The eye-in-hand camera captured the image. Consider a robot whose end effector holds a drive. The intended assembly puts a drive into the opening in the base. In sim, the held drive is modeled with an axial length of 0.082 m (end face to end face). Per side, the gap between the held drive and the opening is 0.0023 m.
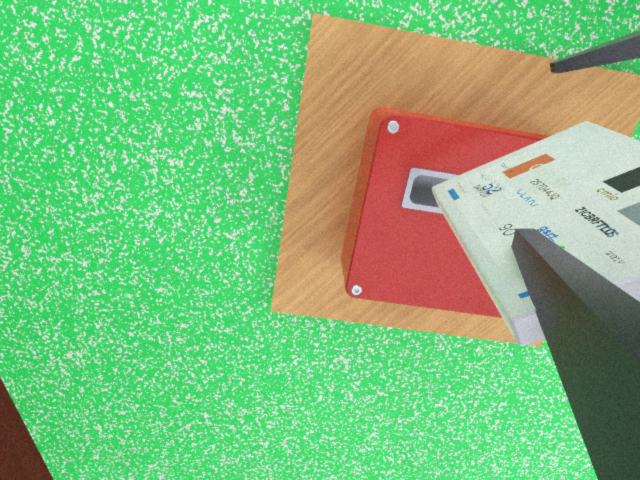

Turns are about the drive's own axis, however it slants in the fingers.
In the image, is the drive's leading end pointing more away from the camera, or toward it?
Away

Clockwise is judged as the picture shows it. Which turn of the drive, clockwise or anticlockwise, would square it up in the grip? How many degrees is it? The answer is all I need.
26° clockwise
